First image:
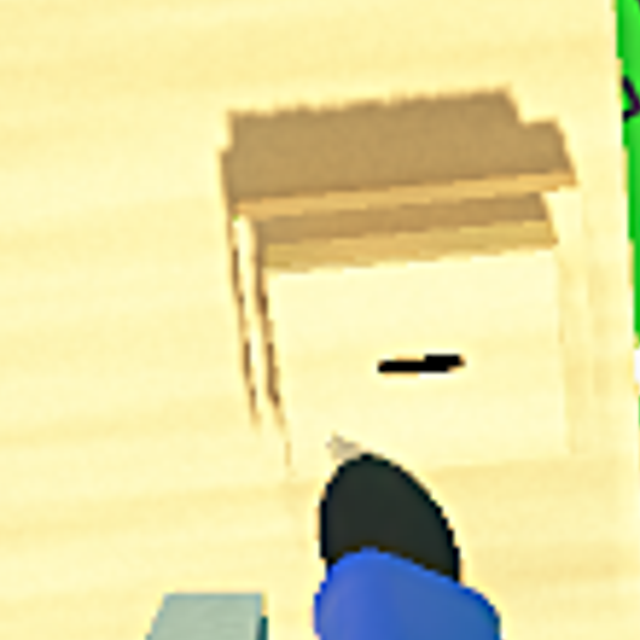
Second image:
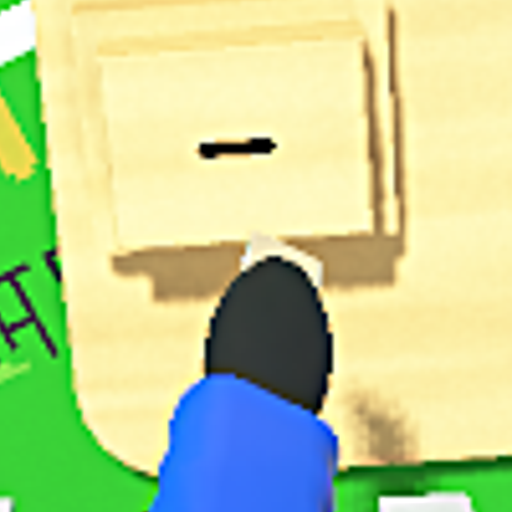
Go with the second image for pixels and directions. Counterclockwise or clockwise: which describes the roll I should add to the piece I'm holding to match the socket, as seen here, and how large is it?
Counterclockwise, 31°.
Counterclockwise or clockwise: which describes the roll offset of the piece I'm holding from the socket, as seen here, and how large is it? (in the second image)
Clockwise, 31°.
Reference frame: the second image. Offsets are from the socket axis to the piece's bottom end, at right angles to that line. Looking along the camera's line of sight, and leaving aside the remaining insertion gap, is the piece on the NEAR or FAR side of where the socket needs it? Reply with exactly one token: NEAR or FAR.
FAR
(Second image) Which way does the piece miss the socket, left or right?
right
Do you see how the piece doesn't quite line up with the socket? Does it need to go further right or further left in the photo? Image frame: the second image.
It needs to go further left.
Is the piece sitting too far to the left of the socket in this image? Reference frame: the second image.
No
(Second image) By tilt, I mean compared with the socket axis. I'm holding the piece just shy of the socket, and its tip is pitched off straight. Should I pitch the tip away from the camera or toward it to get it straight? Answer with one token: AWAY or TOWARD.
AWAY
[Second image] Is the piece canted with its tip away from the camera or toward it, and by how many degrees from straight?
Tip toward the camera, 3°
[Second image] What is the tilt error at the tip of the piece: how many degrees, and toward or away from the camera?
3° toward the camera
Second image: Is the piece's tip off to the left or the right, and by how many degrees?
The right, 4°
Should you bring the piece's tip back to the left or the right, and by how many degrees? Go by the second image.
The left, 4°
